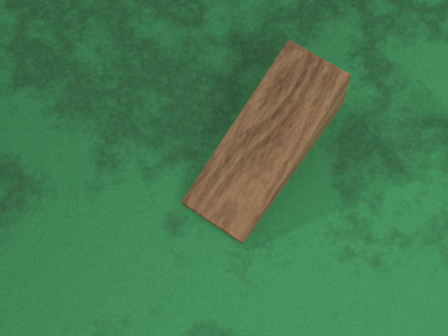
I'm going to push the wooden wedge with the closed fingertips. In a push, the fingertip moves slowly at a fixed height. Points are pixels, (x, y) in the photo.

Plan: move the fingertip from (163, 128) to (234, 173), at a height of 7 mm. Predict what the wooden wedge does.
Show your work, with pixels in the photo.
In the photo, it goes mostly right.
The center of mass is at (280, 123).
The push's line passes below the center of mass.
Pushing right, below the center of mass, turns it counterclockwise.
Answer: It slides, and turns counterclockwise by about 20° (seen from above).
